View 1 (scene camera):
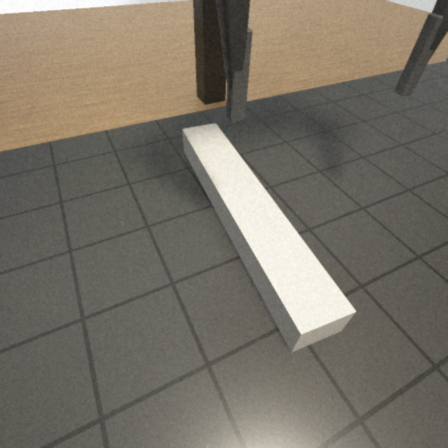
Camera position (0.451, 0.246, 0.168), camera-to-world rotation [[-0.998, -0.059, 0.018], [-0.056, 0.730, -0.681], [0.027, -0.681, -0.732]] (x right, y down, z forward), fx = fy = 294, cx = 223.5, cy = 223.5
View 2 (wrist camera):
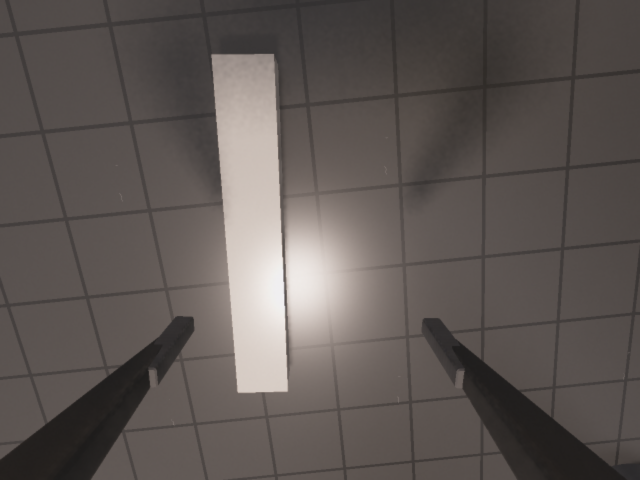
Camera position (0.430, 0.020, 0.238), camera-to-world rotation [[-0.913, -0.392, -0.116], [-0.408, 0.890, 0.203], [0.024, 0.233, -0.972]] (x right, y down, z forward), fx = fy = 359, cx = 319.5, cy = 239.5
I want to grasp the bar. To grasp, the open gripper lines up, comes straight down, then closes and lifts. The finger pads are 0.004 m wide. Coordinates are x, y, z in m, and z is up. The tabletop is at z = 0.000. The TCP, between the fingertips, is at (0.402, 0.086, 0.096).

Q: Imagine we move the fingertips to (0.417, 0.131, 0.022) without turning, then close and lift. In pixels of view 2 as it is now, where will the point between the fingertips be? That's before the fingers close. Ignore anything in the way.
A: (261, 321)

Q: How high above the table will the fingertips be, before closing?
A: 0.022 m

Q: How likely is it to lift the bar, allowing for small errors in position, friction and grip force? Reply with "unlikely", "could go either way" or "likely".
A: likely

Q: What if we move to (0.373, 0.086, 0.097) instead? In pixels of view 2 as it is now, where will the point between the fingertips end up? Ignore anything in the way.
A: (370, 350)

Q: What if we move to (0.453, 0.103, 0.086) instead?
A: (191, 304)

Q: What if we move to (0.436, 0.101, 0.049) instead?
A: (242, 285)

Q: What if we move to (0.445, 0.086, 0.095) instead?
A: (215, 286)

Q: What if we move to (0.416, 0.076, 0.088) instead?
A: (290, 285)

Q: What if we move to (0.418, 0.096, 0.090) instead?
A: (269, 323)

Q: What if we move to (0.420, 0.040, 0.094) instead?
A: (314, 210)

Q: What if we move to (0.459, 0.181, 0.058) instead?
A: (151, 396)
